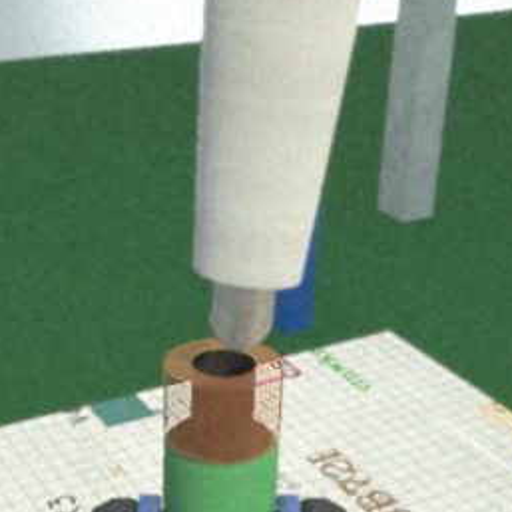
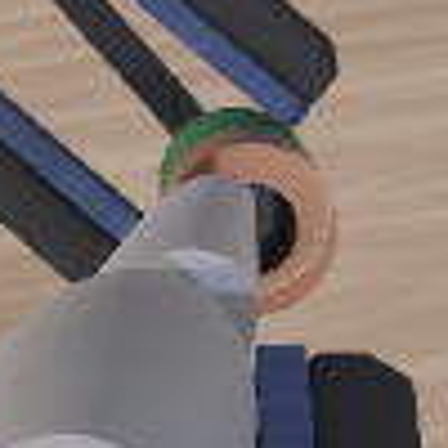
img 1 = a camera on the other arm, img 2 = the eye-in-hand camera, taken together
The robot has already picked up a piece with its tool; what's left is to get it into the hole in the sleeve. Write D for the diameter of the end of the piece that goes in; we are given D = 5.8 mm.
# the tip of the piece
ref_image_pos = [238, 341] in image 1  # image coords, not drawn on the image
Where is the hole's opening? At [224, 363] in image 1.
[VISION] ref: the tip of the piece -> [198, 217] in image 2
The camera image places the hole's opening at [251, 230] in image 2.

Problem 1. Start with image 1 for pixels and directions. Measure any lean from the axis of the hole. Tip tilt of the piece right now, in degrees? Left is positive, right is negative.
+4°

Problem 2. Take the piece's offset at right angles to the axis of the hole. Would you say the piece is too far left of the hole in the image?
No

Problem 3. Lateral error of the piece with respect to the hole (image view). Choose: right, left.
Right

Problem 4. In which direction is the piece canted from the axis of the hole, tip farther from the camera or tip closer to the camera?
farther
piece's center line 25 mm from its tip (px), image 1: [270, 90]

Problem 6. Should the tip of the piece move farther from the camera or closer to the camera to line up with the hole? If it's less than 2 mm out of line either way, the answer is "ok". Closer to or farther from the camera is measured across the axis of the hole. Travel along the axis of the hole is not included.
farther
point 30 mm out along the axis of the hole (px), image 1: [233, 66]
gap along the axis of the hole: 4 mm
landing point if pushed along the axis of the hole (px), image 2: [196, 207]
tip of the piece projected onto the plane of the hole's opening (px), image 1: [236, 380]
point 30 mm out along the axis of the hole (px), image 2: [278, 310]

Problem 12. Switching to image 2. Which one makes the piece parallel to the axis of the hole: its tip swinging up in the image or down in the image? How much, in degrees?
down, 1 degree

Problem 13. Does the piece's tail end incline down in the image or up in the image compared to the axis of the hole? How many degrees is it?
down, 1 degree
